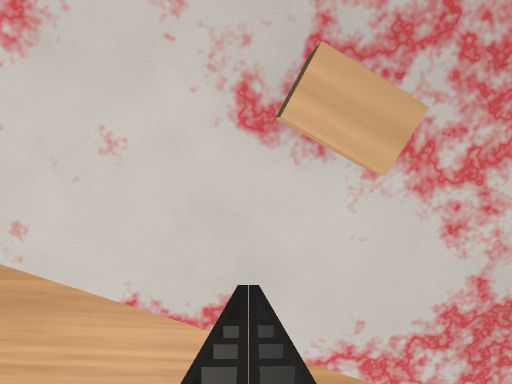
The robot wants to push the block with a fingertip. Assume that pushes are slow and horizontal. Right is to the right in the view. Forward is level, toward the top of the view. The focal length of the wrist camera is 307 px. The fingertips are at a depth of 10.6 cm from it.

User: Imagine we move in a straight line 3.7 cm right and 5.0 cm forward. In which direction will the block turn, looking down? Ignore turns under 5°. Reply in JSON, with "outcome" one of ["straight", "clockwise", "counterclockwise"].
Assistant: {"outcome": "counterclockwise"}

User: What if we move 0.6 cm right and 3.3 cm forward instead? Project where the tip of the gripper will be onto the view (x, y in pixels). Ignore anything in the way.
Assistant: (266, 205)
